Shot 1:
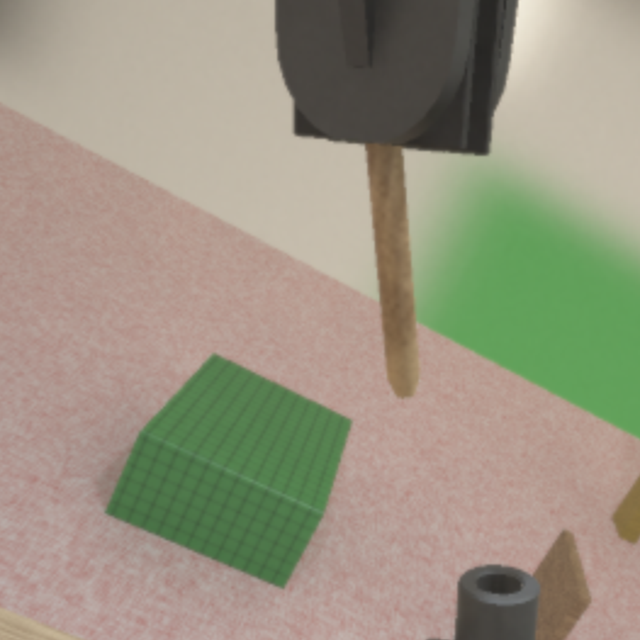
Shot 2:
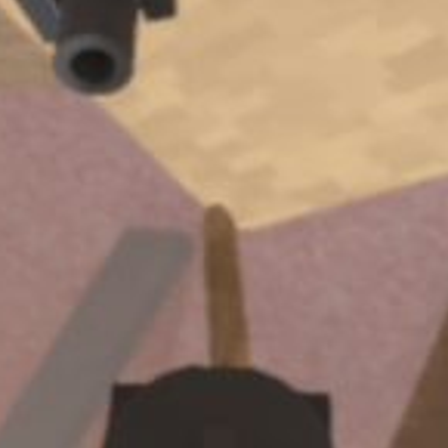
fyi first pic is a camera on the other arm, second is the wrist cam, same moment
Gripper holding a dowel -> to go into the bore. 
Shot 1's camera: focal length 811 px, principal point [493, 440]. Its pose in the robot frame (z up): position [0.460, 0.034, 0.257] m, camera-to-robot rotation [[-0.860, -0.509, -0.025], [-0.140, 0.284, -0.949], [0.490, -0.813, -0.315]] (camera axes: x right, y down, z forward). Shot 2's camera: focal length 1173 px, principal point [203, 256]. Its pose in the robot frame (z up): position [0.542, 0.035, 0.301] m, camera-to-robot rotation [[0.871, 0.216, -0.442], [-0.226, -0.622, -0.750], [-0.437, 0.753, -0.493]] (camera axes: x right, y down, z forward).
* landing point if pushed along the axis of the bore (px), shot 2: [218, 88]
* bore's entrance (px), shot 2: [93, 67]
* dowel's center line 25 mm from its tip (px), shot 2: [229, 350]
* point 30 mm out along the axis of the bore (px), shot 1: [516, 379]
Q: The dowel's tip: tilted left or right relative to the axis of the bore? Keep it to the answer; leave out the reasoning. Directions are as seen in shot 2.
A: left
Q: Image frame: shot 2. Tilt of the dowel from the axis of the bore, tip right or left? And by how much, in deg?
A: left, 4 degrees
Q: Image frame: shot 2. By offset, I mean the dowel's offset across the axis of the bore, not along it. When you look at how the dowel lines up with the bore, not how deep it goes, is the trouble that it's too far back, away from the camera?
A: Yes
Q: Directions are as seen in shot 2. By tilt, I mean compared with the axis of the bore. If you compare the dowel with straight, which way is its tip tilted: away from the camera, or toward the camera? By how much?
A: Away from the camera, 7 degrees
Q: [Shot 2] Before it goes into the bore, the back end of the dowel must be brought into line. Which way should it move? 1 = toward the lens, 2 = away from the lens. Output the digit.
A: 2
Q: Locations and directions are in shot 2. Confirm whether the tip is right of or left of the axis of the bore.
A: right
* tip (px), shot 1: [405, 395]
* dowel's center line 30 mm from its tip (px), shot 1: [387, 182]
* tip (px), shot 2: [216, 211]
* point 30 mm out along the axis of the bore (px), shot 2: [74, 224]
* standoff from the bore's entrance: 24.2 mm
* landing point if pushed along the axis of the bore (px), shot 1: [398, 545]
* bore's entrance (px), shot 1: [499, 581]
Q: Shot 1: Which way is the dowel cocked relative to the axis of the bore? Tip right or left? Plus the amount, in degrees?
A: right, 7 degrees
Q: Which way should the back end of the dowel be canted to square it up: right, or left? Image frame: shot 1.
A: It should be canted right.
